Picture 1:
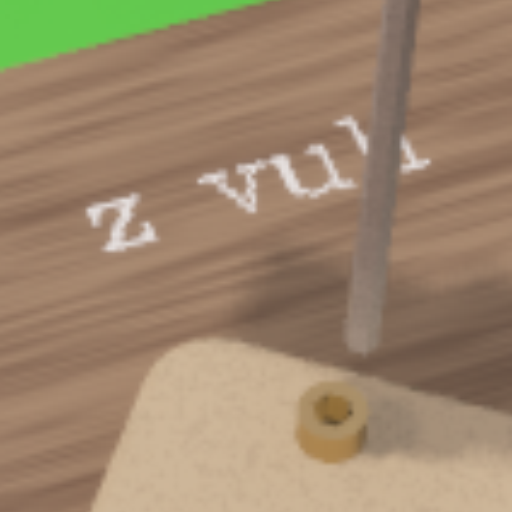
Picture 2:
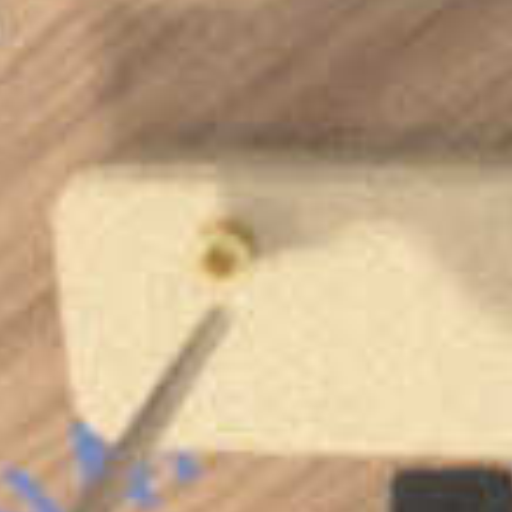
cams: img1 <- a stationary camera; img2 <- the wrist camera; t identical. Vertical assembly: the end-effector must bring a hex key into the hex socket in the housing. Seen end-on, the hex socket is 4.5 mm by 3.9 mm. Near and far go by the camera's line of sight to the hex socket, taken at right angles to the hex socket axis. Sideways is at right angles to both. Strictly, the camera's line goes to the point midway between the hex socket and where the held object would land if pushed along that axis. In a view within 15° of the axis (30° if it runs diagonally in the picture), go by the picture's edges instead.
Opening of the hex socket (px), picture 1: (332, 409)
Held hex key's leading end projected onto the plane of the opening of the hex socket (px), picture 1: (354, 422)
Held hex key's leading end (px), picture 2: (218, 319)
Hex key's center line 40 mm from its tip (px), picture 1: (393, 69)
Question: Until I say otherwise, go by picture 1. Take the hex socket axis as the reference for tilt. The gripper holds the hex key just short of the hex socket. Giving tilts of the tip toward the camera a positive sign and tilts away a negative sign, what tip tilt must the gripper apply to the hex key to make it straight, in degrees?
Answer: -6°
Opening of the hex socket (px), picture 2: (219, 262)
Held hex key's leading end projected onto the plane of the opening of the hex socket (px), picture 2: (242, 268)
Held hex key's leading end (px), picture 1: (360, 343)
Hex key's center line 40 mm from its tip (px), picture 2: (123, 465)
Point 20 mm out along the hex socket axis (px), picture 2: (181, 335)
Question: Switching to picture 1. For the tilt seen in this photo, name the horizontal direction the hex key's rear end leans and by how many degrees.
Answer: Right, 2°
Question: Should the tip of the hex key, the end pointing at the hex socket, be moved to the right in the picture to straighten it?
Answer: Yes
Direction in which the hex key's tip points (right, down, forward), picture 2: [0.08, -0.27, 0.96]
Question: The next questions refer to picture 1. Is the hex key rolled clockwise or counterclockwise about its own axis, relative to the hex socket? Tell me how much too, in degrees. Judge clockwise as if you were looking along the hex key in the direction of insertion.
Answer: Hard to tell from this view: probably between 28 degrees clockwise and 9 degrees counterclockwise. A closer look or another angle would help.
